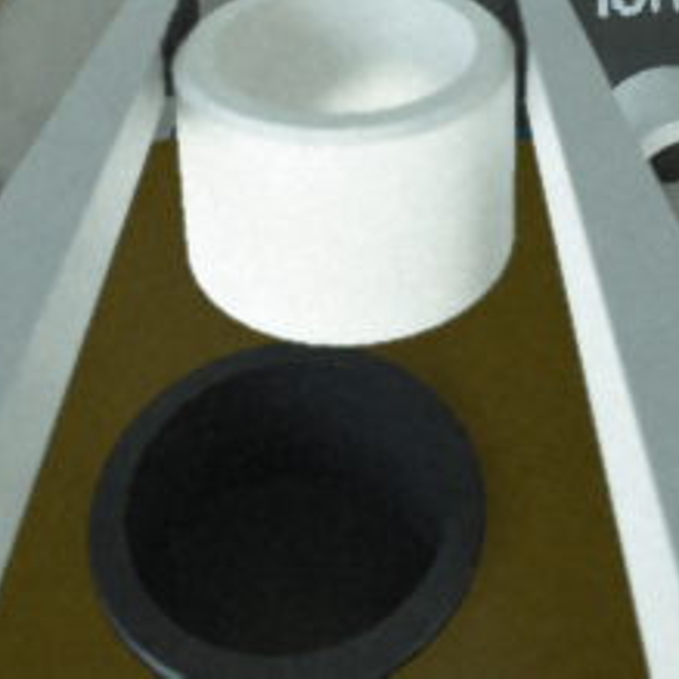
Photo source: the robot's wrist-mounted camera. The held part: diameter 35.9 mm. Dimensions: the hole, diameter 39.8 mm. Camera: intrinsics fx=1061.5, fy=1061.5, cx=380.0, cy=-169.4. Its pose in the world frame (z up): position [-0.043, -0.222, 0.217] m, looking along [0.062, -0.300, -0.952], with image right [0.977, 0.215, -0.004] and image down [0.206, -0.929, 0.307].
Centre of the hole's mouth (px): x=289, y=488
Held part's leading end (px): x=351, y=223
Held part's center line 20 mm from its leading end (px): x=345, y=63
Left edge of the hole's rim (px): x=126, y=498
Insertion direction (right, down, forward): [0.00, 0.95, 0.31]
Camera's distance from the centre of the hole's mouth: 15.5 cm
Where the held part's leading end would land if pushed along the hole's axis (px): x=353, y=492
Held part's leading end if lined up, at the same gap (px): x=281, y=220

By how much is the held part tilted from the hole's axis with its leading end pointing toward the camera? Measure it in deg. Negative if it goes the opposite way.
1

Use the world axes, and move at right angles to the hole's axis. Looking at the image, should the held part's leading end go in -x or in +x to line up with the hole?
-x

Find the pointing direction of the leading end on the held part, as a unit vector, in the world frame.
[0.24, -0.97, 0.02]

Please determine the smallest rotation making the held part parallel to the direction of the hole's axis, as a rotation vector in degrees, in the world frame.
[1, 0, -2]

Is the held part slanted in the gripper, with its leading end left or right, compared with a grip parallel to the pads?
Right
